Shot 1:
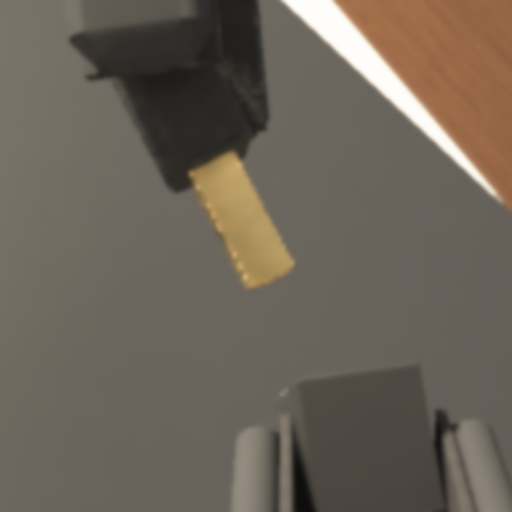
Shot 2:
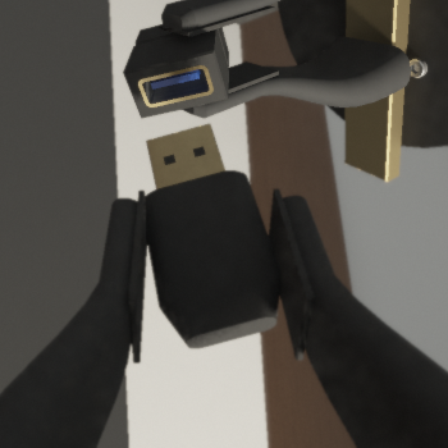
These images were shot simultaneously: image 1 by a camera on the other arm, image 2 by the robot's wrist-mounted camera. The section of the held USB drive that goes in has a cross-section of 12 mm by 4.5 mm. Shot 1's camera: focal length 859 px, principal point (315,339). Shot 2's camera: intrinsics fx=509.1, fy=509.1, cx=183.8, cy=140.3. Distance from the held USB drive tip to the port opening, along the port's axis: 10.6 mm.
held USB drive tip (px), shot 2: (179,138)
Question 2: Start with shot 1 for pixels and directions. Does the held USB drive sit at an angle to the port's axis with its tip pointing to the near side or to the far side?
far side
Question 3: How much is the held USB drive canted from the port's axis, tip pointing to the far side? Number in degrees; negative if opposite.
15
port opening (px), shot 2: (175,86)
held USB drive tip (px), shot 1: (269,279)
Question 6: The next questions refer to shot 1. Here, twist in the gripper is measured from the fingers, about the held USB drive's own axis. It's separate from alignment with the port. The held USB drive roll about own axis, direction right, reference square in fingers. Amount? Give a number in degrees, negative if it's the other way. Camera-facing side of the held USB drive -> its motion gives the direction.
10
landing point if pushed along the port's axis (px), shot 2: (184,108)
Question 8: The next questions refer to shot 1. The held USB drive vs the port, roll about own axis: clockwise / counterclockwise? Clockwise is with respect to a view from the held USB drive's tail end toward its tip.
clockwise
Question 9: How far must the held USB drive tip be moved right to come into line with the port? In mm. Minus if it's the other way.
5.0
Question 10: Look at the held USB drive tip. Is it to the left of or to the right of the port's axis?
left
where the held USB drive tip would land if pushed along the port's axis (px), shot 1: (286,388)
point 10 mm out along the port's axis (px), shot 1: (322,280)
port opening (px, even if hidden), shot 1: (339,381)
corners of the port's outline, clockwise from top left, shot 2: (141,82), (203,68), (210,90), (149,104)
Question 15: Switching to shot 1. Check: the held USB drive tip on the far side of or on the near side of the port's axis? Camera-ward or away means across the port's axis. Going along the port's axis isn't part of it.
near side
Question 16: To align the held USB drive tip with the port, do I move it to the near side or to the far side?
far side
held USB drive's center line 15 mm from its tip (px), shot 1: (195,139)
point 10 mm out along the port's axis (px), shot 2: (170,113)
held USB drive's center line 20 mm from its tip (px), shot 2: (205,234)
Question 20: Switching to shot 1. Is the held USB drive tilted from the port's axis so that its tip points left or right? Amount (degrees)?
19° right
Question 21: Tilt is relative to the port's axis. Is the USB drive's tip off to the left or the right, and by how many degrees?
The right, 19°
